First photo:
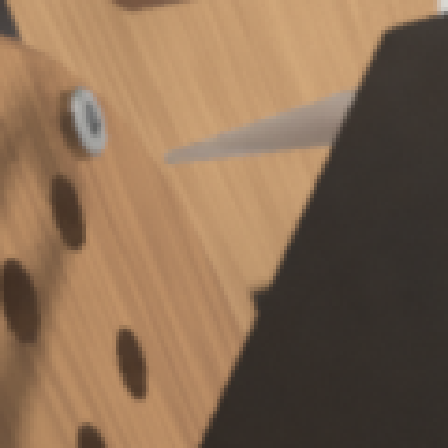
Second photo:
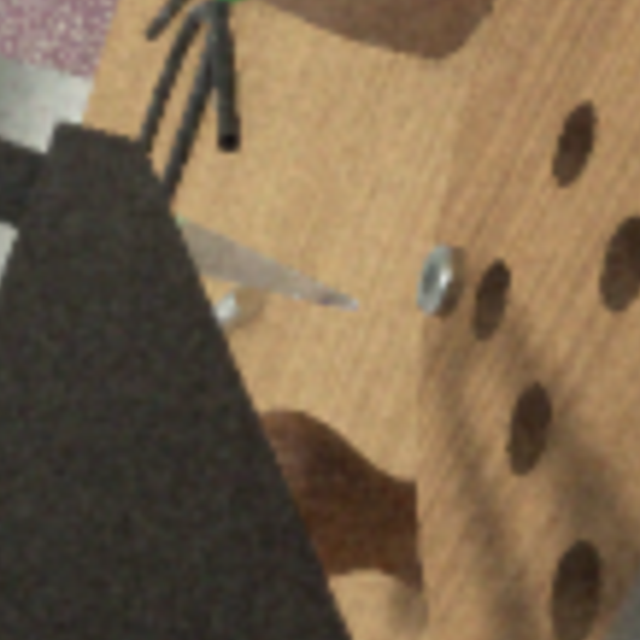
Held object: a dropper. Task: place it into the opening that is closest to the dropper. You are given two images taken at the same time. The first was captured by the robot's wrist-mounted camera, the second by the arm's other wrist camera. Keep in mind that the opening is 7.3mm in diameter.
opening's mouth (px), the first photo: (68, 213)
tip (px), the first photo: (165, 158)
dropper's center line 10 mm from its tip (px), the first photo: (277, 133)
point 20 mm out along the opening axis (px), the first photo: (276, 161)
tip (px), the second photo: (356, 306)
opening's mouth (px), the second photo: (490, 300)
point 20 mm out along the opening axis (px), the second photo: (268, 240)
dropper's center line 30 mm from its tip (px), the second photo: (23, 188)
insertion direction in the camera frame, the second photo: [0.96, 0.26, 0.11]
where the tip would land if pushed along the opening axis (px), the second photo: (477, 338)
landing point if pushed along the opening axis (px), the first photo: (51, 187)
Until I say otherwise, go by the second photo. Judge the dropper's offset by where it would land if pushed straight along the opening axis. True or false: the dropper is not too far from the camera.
False
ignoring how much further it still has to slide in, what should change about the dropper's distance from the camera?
make it closer
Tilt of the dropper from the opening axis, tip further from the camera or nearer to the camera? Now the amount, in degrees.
nearer, 1.3 deg
